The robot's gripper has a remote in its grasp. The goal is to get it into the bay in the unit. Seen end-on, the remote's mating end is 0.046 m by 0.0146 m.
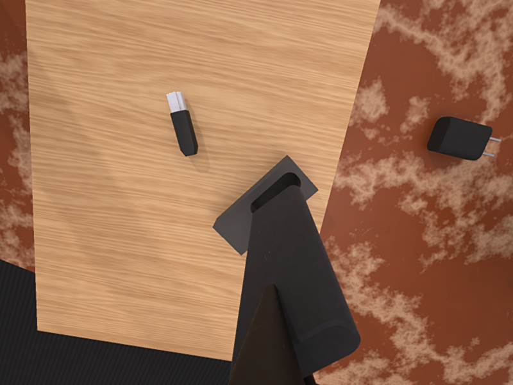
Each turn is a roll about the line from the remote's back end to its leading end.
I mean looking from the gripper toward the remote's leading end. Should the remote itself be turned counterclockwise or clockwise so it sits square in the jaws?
Clockwise

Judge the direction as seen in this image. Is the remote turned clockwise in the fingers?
No

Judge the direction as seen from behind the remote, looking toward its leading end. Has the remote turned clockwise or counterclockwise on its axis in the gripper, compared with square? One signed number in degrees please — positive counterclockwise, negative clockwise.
15

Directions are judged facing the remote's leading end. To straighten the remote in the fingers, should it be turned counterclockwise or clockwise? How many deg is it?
Counterclockwise, 15°
